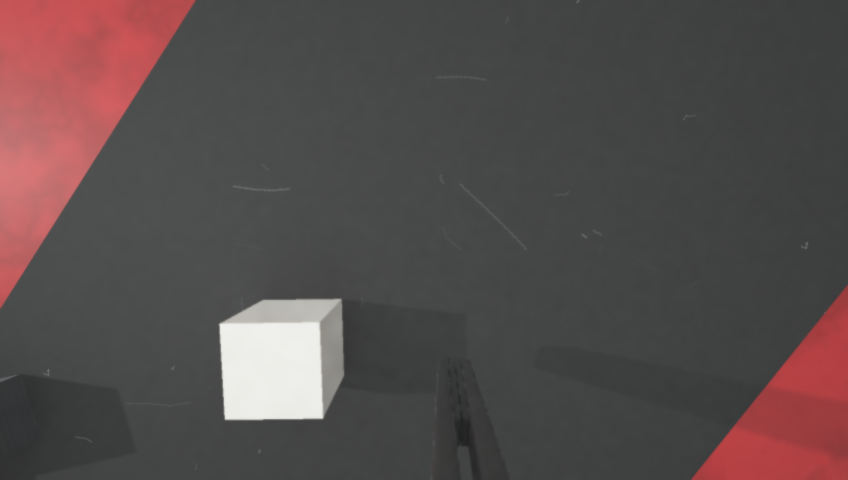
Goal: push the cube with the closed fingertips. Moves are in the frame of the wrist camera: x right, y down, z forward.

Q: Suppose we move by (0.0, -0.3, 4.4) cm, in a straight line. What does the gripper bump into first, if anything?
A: The table

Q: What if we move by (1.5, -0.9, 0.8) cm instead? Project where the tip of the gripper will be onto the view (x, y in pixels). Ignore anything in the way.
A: (493, 335)

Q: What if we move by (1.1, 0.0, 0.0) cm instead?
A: (487, 369)
